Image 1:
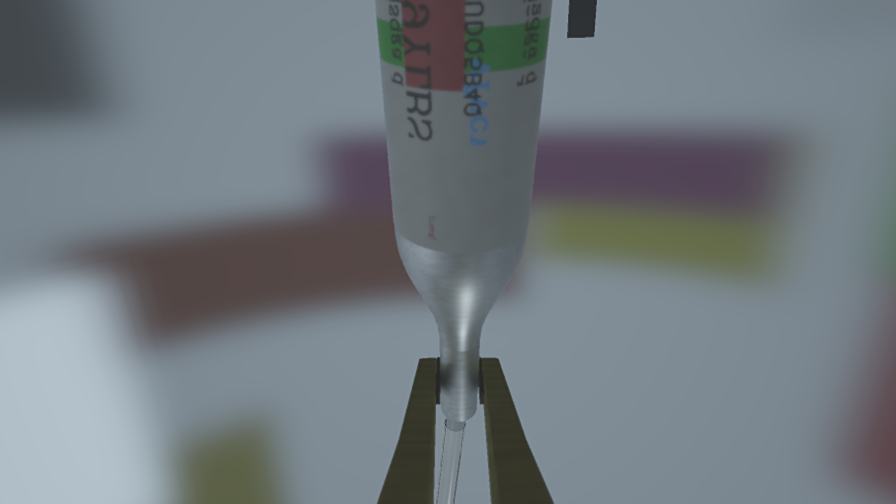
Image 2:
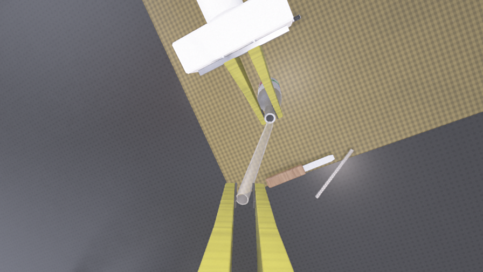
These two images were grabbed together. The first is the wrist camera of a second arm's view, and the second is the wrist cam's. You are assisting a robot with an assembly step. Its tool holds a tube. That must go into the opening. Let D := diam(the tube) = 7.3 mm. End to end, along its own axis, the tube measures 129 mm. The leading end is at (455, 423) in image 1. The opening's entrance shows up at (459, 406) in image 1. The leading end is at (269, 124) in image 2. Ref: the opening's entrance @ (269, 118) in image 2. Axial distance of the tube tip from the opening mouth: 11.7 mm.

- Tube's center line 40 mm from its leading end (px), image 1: (446, 497)
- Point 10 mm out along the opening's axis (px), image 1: (458, 425)
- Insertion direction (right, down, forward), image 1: [-0.01, -0.83, -0.56]
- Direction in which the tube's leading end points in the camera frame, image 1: [0.08, -0.88, -0.46]
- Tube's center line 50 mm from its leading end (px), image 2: (262, 143)
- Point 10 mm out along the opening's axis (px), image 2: (270, 121)
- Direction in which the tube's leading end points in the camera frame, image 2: [0.22, -0.36, 0.91]
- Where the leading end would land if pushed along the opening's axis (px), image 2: (269, 120)
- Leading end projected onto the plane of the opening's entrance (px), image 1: (455, 400)
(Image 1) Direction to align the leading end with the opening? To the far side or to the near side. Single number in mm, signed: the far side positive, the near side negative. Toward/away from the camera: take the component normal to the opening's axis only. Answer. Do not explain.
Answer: -2.0
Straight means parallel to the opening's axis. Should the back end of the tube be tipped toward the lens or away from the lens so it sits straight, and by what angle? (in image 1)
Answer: Away from the lens, 7°
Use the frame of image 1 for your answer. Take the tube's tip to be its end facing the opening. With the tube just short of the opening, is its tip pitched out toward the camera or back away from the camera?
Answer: Back away from the camera
